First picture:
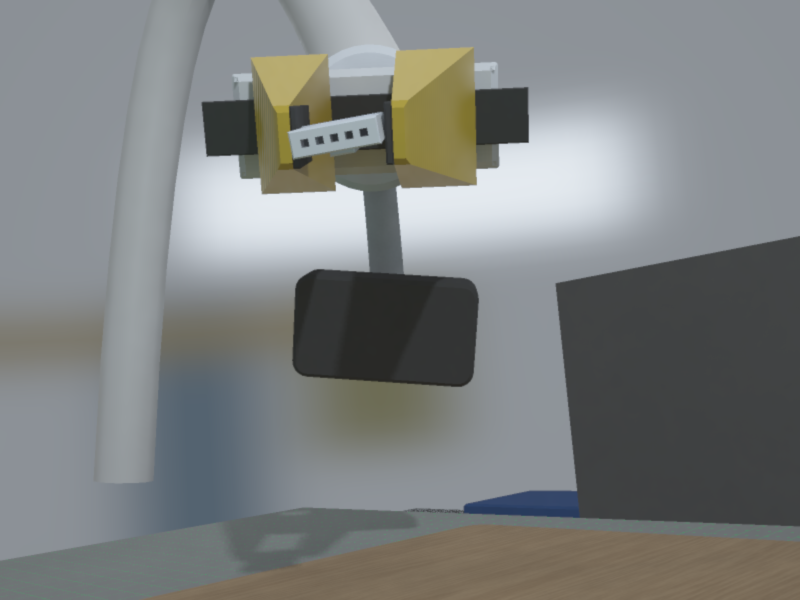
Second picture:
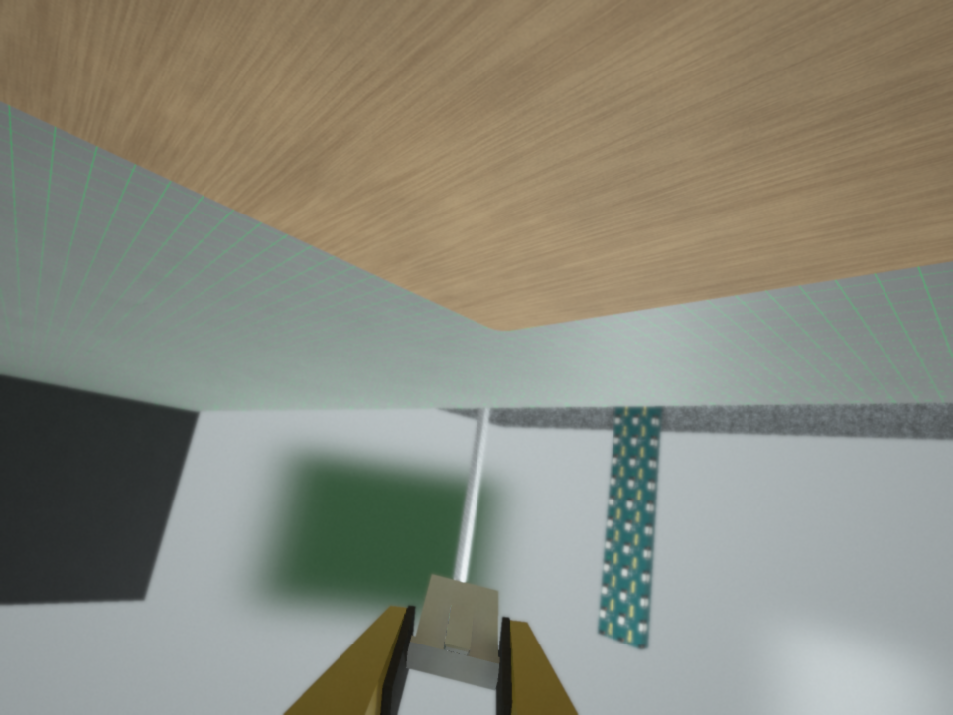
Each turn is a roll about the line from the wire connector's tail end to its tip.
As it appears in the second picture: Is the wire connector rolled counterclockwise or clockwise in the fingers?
clockwise

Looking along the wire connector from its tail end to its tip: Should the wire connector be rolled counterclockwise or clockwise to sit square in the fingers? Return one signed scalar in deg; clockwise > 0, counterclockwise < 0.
-8

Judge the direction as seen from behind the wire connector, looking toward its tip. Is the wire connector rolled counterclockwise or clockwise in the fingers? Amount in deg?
clockwise, 8°

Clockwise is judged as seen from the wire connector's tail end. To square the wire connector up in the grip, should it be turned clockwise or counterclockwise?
counterclockwise
